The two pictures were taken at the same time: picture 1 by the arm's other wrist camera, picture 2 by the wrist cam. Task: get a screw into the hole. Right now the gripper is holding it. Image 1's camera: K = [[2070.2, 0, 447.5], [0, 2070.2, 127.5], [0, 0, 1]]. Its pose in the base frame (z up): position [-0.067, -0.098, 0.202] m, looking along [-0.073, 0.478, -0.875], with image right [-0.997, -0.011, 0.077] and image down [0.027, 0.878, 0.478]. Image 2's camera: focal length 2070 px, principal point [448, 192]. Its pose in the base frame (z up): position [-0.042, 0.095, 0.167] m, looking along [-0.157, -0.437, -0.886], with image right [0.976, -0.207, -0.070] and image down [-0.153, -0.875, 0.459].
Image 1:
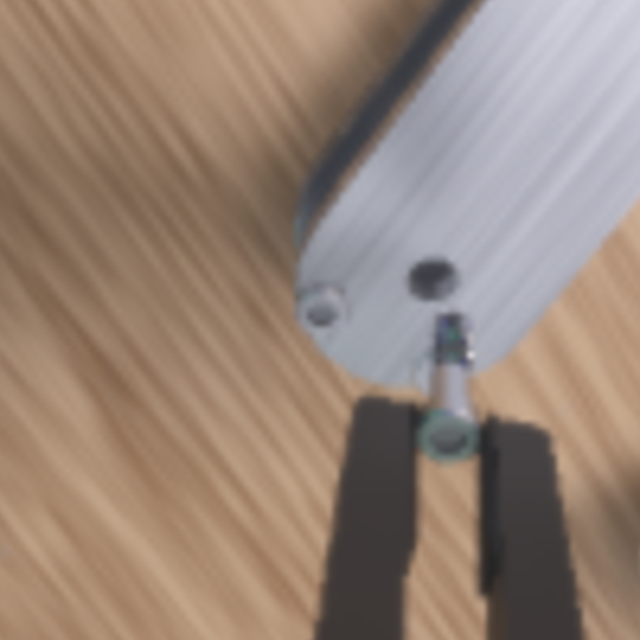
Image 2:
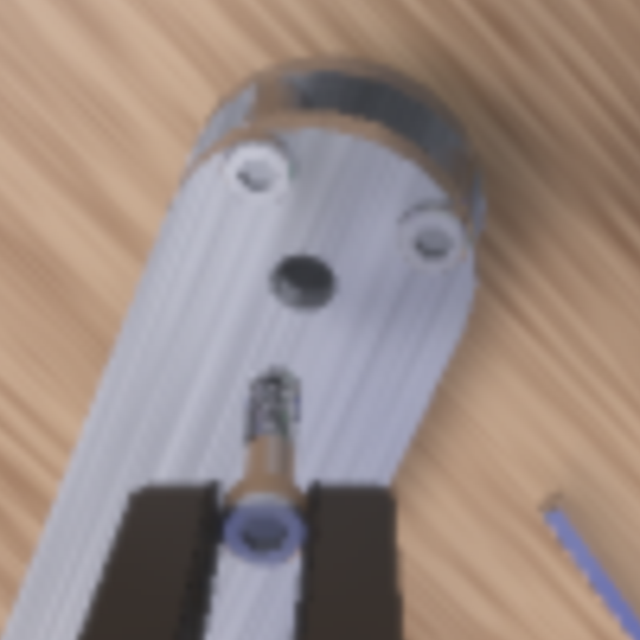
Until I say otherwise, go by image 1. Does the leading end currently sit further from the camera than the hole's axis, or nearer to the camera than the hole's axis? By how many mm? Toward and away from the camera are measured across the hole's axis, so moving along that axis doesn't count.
2.0 mm nearer
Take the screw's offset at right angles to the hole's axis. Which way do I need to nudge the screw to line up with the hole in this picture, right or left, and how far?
Left, 1.4 mm
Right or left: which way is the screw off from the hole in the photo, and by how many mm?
Right, 1.4 mm
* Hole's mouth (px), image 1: [432, 279]
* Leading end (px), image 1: [453, 326]
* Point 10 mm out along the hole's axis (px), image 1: [439, 334]
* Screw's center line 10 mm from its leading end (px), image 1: [450, 385]
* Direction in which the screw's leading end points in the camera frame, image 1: [0.02, -0.46, 0.89]
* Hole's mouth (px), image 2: [303, 283]
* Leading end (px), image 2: [275, 387]
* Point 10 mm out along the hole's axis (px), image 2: [285, 348]
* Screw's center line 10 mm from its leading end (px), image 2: [269, 462]
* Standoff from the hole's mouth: 11.9 mm
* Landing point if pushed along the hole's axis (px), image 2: [296, 308]
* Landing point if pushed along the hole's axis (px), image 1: [443, 261]
